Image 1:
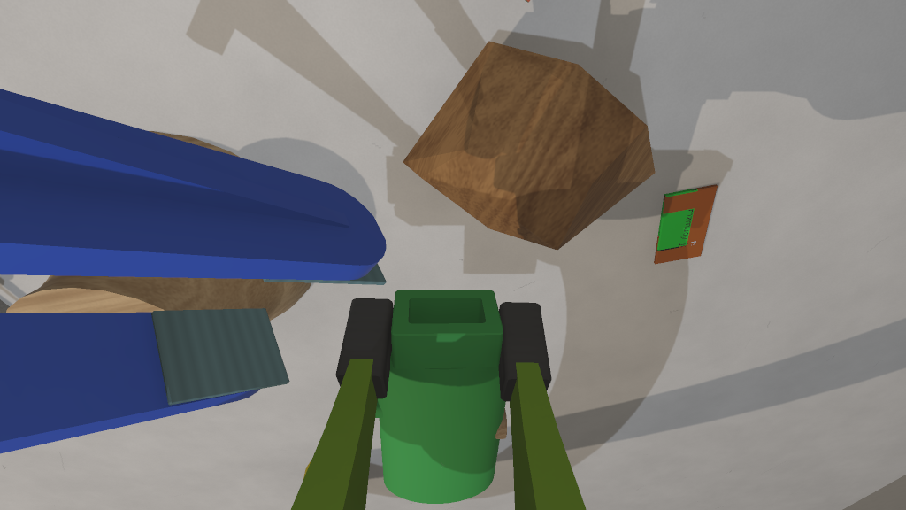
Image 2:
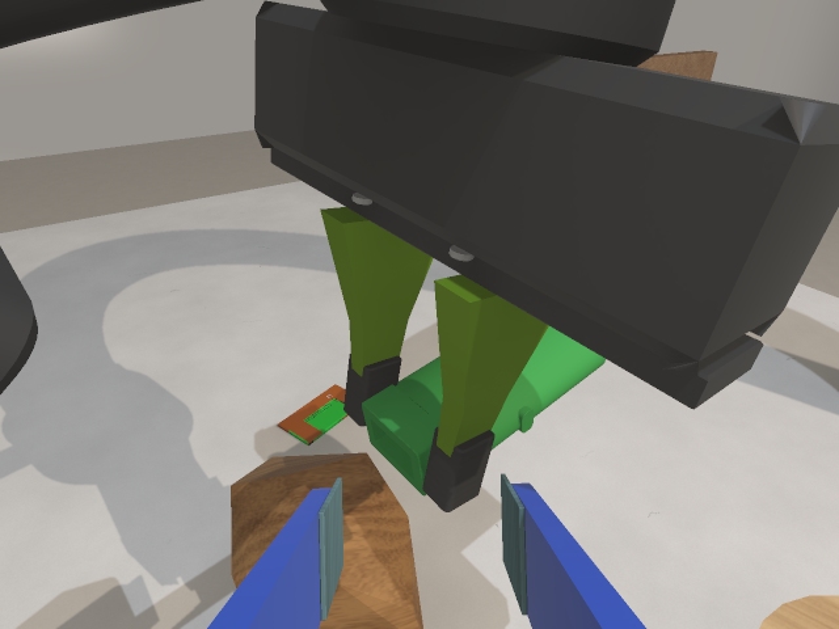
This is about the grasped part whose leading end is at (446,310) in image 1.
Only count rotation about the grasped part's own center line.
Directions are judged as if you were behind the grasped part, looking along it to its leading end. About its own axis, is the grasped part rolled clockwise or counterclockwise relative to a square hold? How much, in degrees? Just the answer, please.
3.6 deg clockwise

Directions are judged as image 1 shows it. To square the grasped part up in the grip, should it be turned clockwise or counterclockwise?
clockwise

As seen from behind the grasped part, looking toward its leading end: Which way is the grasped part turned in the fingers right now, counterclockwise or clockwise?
clockwise
